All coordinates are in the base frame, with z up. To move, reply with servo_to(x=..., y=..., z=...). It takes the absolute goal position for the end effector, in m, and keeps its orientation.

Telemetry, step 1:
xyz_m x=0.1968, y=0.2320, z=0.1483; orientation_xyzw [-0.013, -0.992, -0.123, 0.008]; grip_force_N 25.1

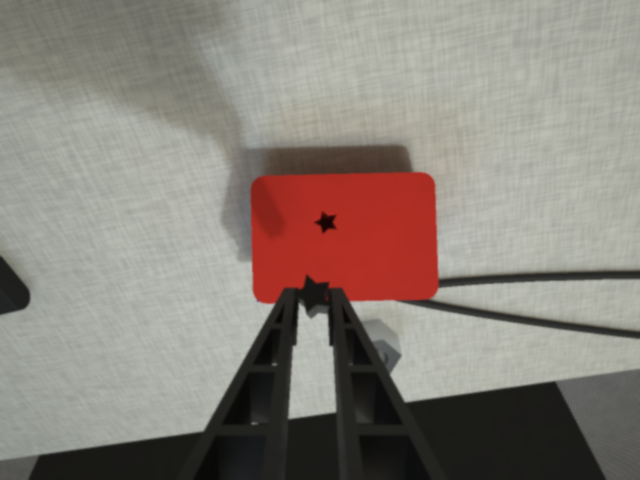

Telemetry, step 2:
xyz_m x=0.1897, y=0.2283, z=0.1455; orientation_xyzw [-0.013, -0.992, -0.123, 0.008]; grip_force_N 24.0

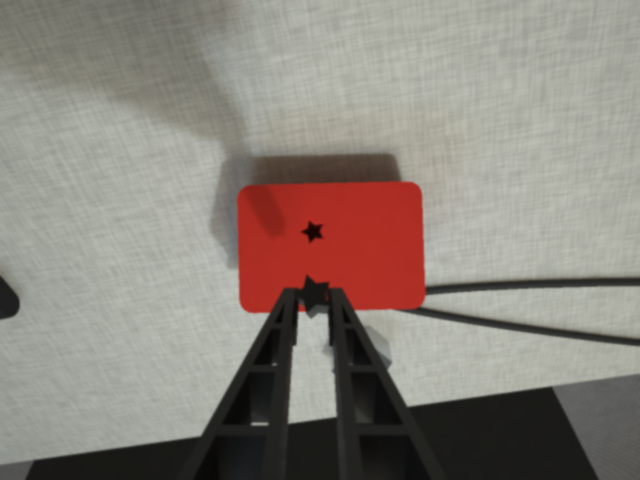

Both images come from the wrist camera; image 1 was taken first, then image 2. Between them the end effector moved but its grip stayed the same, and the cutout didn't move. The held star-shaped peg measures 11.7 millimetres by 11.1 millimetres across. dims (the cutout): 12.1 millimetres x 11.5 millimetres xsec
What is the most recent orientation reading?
[-0.013, -0.992, -0.123, 0.008]
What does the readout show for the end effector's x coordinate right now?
0.1897 m
